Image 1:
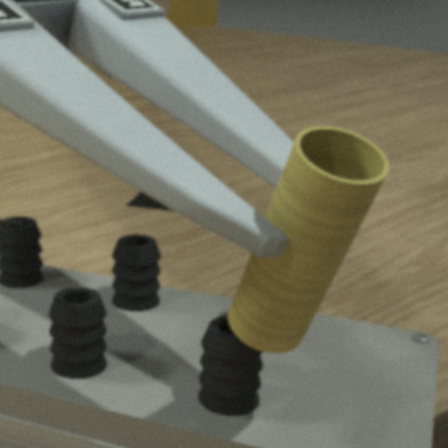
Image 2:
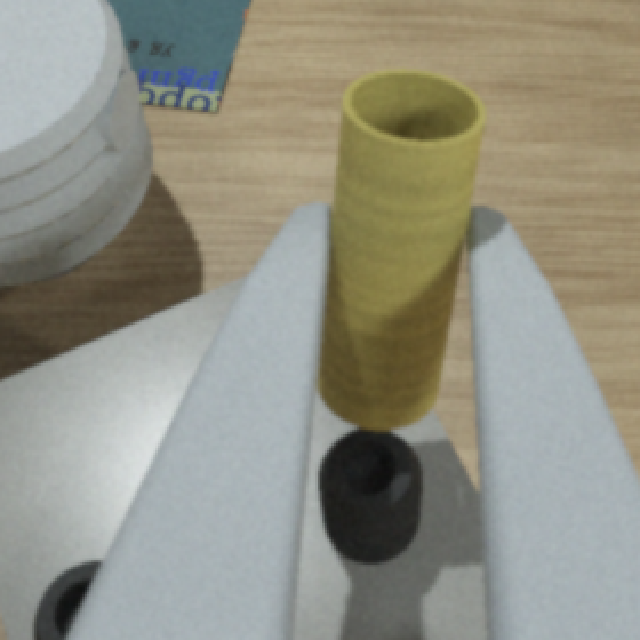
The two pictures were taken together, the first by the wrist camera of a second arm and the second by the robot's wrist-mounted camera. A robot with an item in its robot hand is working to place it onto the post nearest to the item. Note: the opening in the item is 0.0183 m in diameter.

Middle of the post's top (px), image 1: (233, 327)
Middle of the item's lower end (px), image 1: (265, 323)
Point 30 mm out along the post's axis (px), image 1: (241, 225)
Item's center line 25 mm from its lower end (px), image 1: (296, 255)
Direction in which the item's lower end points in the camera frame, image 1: [-0.15, 0.71, 0.69]
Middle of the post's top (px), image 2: (369, 467)
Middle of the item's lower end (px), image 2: (377, 384)
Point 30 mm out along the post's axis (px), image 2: (367, 394)
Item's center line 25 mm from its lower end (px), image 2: (393, 268)
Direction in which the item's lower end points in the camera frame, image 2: [-0.11, 0.85, 0.51]
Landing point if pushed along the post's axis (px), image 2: (377, 399)
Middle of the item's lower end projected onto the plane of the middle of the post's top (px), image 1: (263, 344)
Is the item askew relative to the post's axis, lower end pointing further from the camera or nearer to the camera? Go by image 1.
Further
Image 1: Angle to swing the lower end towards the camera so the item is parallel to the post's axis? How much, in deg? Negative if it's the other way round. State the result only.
18
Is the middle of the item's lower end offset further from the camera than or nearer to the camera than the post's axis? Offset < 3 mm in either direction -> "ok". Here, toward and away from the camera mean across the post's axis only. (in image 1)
Nearer
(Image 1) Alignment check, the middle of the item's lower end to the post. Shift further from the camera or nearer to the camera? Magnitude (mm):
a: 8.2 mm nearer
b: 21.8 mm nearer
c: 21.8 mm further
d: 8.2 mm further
d
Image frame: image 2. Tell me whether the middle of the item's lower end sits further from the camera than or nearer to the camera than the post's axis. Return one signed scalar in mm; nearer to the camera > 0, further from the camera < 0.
-11.6
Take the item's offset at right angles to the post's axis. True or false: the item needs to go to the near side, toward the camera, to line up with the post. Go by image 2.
True
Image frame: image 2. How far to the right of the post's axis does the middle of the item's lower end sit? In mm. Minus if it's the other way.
1.6
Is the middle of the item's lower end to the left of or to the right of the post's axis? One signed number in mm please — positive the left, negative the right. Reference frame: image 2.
-1.6
